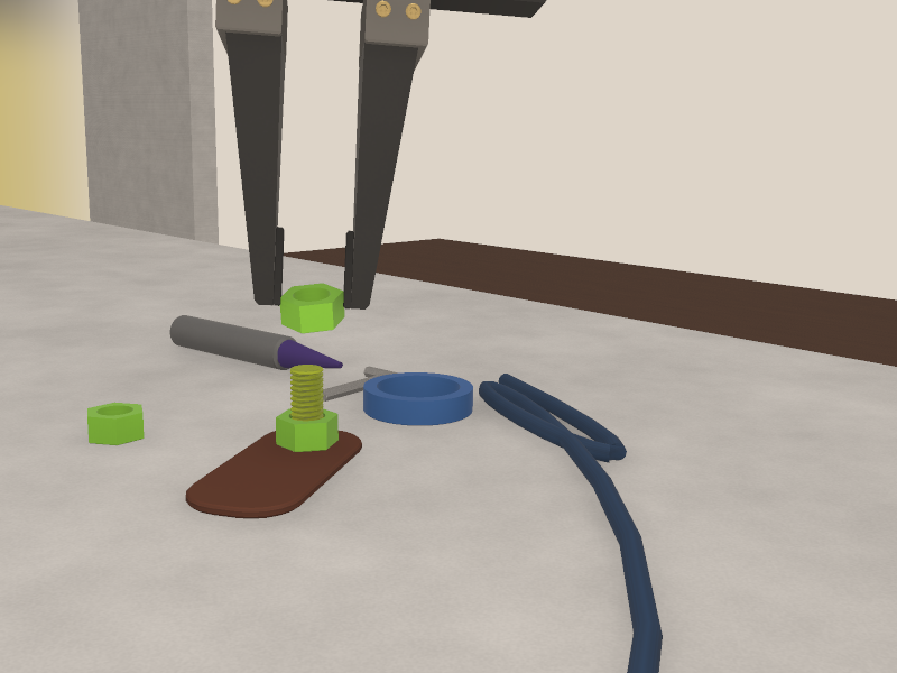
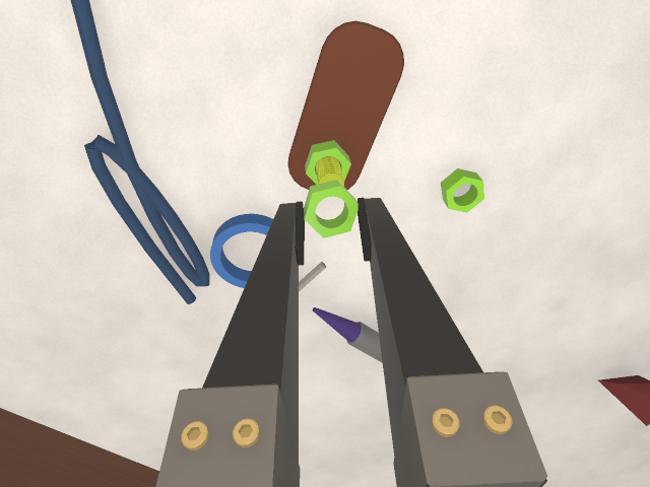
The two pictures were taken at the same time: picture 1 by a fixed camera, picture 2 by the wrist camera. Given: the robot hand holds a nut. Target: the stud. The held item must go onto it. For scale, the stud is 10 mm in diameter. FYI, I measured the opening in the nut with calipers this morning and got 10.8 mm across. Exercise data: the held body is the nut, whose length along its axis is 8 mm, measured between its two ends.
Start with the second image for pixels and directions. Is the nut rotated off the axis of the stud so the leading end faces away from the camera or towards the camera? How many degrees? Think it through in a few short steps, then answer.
If it were straight, the nut would be seen about 30° from end-on
It's seen about 19° from end-on
Its back end leans 30 - 19 = 11° towards the camera, so its leading end points away from the camera
Final answer: away, 11°

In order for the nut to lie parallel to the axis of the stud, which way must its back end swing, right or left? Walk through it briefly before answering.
Leading end at (328,204)
10 mm back along its center line: (332,214)
If it were straight, that would be at (331,220)
The difference has a component of 2.5 px right
At about 3.12 px/mm, that's 2.5 / 3.12 = 0.8 mm
Its back end leans asin(0.8 / 10) = 5° that way, so its leading end points left
Final answer: left

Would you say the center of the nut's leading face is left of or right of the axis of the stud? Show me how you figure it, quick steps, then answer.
Leading end at (328,204), stud at (331,185)
Gap along the axis ≈ 14.0 mm
Pushed straight on, it lands at (325,186)
Its miss has a component of 5.7 px left
Scale that way ≈ 2.71 px/mm
Offset = 5.7 / 2.71 = 2.1 mm
Final answer: left
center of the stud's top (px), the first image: (306,368)
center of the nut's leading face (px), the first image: (313,321)
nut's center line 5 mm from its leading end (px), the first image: (312,305)
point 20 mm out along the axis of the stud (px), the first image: (306,301)
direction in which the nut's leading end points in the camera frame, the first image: [0.01, 0.91, 0.40]
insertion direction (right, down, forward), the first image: [-0.02, 0.98, 0.20]
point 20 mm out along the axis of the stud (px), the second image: (336,213)
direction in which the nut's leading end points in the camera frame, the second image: [-0.12, -0.38, 0.92]
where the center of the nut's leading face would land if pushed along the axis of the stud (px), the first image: (314,368)

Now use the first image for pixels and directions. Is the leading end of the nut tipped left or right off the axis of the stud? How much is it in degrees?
right, 4°
